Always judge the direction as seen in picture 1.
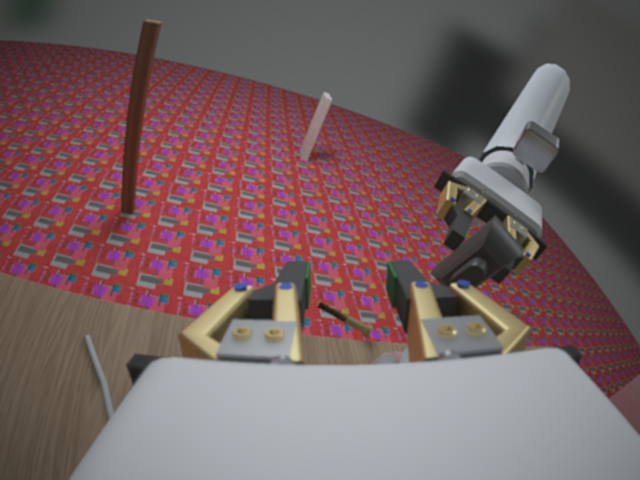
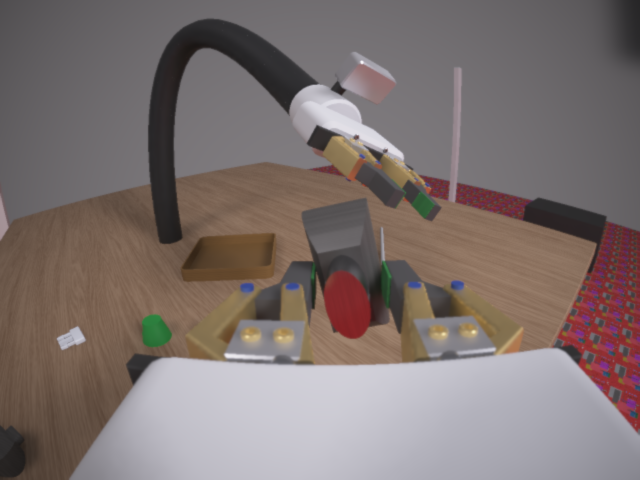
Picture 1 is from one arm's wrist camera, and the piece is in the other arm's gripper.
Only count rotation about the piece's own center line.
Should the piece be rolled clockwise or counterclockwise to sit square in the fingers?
Counterclockwise

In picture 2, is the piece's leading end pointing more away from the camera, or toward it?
Away

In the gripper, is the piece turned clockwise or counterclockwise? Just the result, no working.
Clockwise
